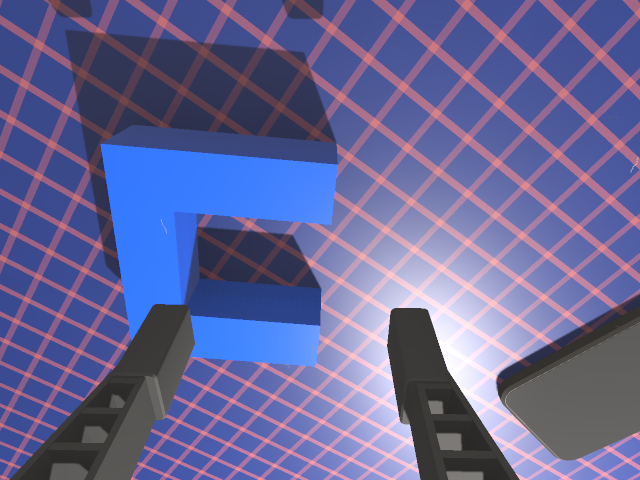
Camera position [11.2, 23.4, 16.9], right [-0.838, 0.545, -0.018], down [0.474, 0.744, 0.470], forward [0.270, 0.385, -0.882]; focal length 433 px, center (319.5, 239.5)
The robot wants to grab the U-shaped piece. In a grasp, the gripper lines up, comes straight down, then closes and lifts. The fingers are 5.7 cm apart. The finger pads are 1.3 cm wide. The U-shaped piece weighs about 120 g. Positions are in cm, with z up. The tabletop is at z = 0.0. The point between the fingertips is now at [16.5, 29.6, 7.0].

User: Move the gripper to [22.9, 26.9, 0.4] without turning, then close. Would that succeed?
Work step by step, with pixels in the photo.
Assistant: Open fingertips: [84, 248] and [212, 250]
Their height above the table: 0.4 cm
Way in: clear.
The fingers overlap it by 2.3 cm from their tips.
Width at the pads: 2.3 cm
Once gripped, the pads press on it head-on.
Weight: about 120 g
Center of mass: [214, 251], 2.3 cm horizontally from the middle of where it's gripped
The pads can hold that.
Answer: Yes

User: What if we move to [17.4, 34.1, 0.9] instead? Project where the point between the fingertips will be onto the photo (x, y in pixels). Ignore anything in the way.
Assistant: [340, 313]

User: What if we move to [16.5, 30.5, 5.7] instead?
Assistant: [308, 319]

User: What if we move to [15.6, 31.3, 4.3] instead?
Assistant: [343, 298]

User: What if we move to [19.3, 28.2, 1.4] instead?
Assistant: [224, 244]
